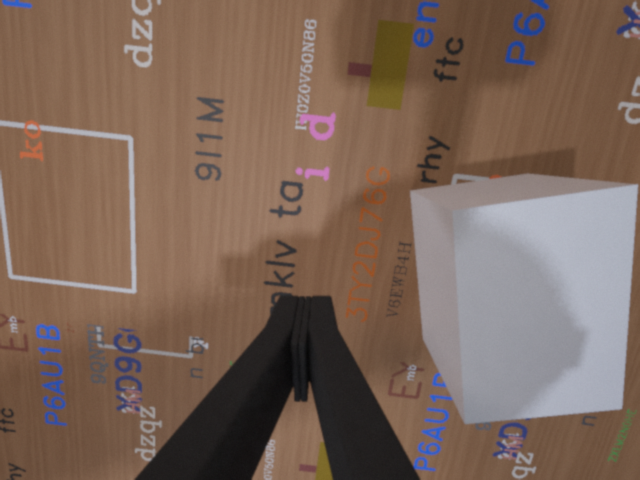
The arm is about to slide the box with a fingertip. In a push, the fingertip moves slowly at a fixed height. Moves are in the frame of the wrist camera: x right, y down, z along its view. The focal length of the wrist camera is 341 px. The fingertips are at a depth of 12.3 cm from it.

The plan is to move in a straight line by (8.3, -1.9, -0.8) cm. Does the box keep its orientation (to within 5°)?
No

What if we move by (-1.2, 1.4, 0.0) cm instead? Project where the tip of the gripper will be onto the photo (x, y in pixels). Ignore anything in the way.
(273, 359)
